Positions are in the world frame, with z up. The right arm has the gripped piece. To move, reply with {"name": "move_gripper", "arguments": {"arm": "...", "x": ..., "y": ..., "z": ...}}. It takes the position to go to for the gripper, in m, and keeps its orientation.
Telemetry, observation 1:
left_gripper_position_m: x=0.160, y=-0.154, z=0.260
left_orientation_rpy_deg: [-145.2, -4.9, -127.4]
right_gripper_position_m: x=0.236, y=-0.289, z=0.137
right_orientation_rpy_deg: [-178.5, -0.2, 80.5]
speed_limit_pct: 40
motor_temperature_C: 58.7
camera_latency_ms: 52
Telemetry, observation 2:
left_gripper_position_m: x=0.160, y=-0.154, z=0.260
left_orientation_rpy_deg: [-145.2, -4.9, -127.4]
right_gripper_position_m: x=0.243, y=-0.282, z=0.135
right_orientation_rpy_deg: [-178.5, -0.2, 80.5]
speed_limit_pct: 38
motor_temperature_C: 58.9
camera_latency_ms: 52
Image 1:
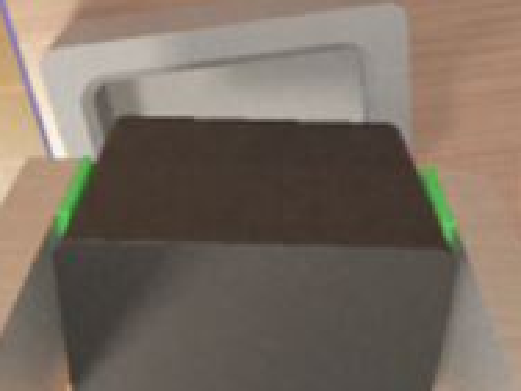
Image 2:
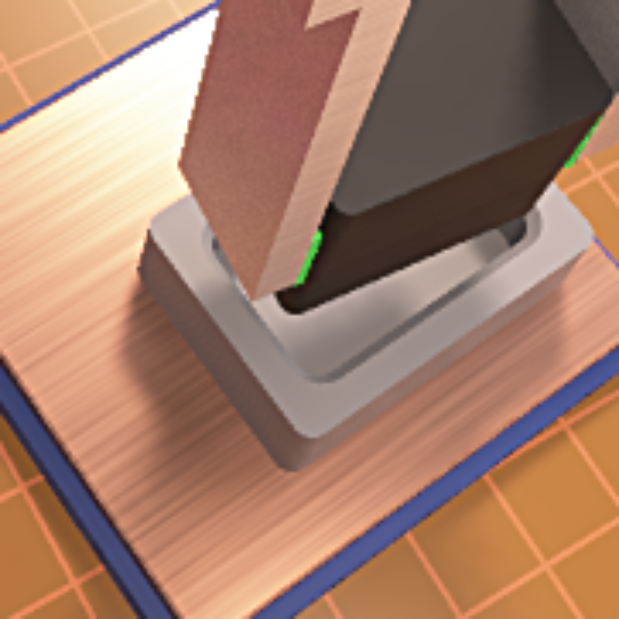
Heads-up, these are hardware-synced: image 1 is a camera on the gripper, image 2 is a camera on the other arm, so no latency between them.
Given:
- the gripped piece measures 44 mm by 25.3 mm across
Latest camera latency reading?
52 ms
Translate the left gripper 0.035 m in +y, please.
{"name": "move_gripper", "arguments": {"arm": "left", "x": 0.160, "y": -0.119, "z": 0.260}}
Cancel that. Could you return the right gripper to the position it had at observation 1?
{"name": "move_gripper", "arguments": {"arm": "right", "x": 0.236, "y": -0.289, "z": 0.137}}
